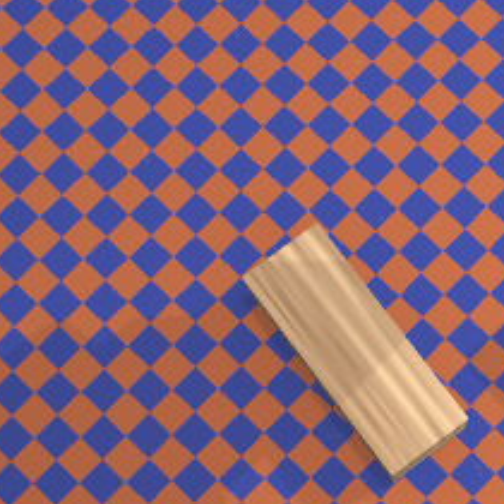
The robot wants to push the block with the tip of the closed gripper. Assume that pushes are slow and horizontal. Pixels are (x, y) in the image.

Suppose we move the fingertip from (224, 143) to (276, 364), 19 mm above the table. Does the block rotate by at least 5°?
Yes
